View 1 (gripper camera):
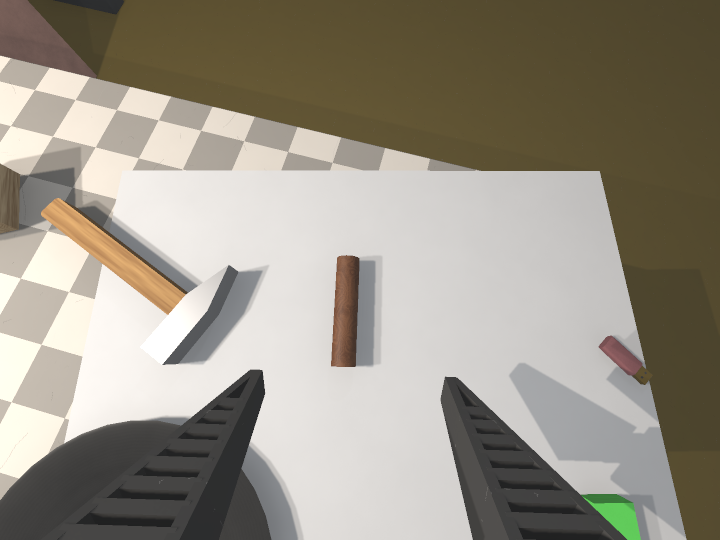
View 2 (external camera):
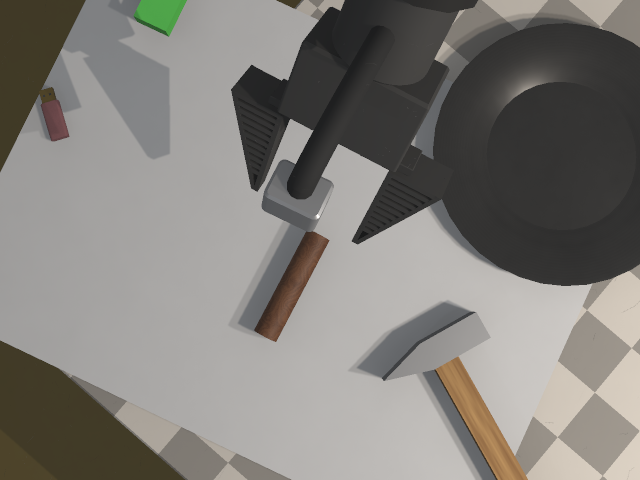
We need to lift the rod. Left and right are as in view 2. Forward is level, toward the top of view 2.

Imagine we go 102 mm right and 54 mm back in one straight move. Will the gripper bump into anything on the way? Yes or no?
No
